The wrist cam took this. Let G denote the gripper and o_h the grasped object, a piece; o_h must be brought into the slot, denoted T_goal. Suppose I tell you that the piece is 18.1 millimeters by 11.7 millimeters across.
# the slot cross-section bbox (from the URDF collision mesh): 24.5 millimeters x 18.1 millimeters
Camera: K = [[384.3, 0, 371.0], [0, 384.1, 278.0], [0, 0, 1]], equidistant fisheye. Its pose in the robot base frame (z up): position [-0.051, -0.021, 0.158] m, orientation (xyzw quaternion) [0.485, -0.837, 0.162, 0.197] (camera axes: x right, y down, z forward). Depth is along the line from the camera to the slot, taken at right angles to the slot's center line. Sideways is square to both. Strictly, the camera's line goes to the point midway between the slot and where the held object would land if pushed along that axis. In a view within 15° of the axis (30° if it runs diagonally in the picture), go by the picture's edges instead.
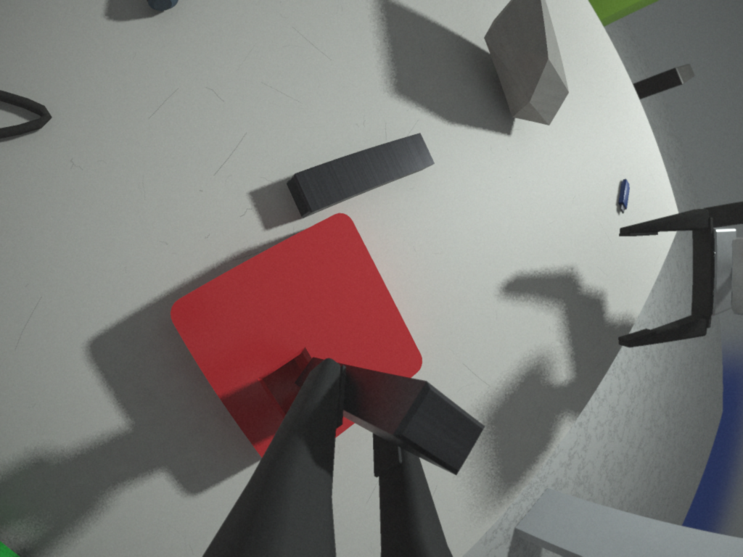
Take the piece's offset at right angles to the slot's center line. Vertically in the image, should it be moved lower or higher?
Lower
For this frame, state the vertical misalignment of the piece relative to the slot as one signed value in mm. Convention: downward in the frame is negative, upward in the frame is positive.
+7 mm
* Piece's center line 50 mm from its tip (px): (383, 408)
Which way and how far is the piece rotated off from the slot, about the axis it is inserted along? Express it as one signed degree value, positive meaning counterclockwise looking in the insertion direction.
+21°
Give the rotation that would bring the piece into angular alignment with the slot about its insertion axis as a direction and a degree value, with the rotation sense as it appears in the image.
clockwise 21 deg
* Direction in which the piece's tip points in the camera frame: [-0.42, 0.13, 0.90]
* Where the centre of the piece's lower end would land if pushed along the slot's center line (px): (317, 381)
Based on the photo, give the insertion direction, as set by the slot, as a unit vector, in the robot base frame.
[0.00, 0.00, -1.00]
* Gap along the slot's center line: 5 mm
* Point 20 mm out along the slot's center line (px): (320, 404)
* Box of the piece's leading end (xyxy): [297, 360, 346, 406]
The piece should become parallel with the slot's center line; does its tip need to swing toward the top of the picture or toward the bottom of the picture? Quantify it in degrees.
0°
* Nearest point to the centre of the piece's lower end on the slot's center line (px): (305, 395)
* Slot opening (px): (300, 393)
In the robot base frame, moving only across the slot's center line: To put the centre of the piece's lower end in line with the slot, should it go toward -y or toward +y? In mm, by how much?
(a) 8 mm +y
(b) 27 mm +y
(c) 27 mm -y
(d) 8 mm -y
a
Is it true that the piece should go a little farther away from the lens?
No
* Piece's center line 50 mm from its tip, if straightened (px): (396, 415)
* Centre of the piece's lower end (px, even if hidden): (322, 383)
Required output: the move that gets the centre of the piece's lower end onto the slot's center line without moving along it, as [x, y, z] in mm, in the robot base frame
[0.0, 7.8, 0.0]
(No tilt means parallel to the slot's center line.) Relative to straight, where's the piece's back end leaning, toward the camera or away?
It's leaning toward the camera.
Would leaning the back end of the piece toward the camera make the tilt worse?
Yes
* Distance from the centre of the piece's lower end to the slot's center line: 8 mm
